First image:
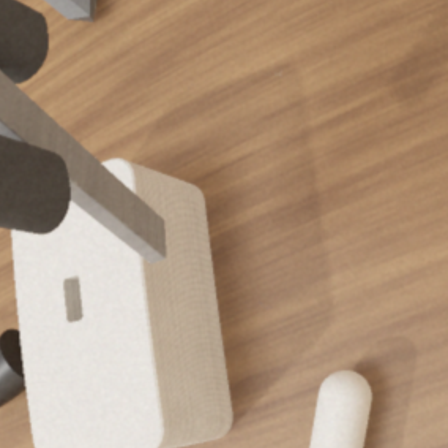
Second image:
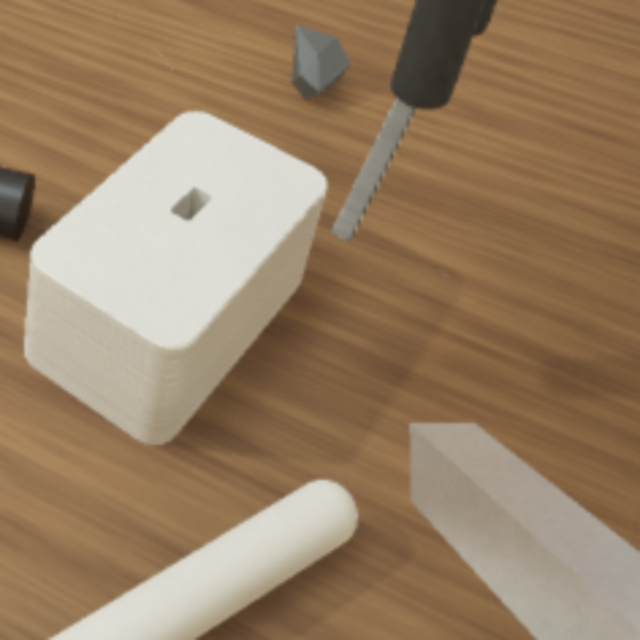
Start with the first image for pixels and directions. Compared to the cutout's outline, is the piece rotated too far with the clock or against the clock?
against
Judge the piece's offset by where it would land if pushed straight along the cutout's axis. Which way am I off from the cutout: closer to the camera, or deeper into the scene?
Closer to the camera.
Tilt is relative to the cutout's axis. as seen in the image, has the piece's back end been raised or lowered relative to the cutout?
it's been raised.
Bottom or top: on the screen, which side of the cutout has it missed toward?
top
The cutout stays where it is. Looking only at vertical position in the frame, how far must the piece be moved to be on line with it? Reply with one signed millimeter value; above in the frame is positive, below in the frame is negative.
-13 mm
